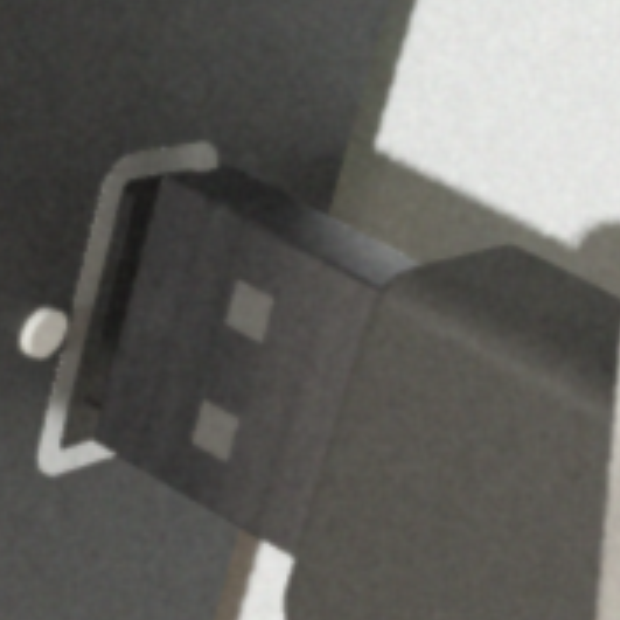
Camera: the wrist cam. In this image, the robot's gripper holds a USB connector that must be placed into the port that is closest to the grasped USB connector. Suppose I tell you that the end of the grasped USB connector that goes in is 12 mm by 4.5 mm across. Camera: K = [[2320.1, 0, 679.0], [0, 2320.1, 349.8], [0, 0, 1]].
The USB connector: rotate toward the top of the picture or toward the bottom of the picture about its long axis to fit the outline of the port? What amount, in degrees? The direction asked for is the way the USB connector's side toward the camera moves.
down, 1°
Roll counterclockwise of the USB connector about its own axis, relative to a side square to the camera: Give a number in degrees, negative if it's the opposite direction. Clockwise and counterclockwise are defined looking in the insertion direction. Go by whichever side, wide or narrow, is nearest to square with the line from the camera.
26
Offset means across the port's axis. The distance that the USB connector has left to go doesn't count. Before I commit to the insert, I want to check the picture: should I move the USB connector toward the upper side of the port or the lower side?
Move it toward the lower side in the picture.
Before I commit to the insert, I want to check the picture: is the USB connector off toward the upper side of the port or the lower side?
It's off toward the upper side in the picture.
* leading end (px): (159, 302)
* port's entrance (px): (127, 308)
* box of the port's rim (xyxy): [55, 166, 199, 451]
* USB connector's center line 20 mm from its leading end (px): (560, 523)
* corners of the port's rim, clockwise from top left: (123, 179), (199, 166), (131, 427), (55, 451)
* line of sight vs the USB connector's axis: 58°
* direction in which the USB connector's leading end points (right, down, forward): [-0.84, -0.42, 0.35]
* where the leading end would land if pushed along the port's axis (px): (138, 290)
